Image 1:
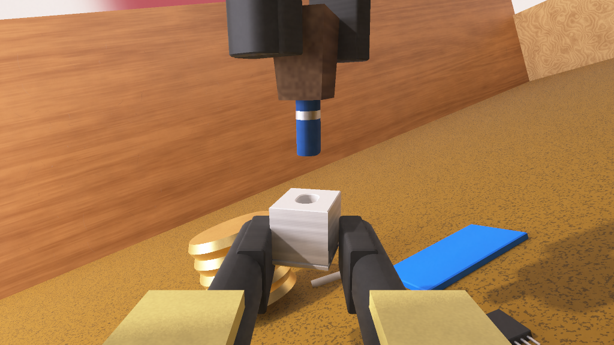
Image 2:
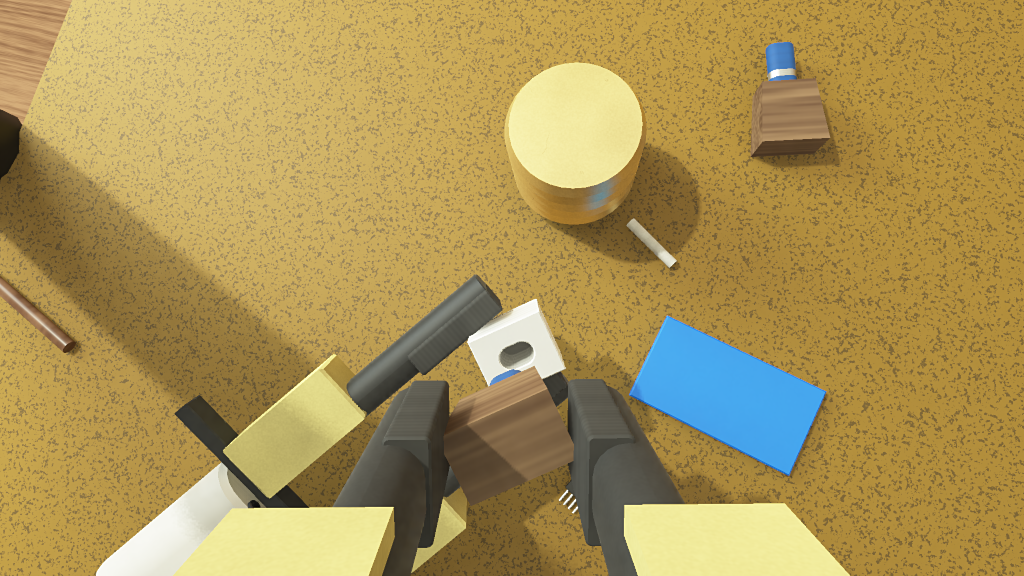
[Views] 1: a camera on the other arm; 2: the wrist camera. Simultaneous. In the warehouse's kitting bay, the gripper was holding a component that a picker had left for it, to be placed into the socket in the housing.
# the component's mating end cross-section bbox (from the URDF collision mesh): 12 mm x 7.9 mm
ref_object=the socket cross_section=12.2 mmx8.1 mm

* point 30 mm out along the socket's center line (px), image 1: (305, 123)
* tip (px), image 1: (309, 153)
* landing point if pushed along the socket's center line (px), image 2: (508, 366)
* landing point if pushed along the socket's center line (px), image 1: (309, 202)

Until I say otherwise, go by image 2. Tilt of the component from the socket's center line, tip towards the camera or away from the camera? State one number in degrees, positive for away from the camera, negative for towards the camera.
0
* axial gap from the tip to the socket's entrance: 19 mm
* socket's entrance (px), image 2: (516, 355)
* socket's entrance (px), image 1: (307, 198)

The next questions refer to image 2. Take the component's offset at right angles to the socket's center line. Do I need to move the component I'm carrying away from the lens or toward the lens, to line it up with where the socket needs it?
I need to move it toward the lens.

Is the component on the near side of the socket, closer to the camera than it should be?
No
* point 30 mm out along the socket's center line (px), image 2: (517, 383)
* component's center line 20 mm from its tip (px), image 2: (508, 405)

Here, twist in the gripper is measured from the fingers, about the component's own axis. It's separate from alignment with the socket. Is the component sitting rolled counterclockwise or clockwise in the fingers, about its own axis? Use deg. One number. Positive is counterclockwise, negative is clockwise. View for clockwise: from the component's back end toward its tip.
+25
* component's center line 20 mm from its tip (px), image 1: (308, 99)
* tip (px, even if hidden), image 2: (508, 383)
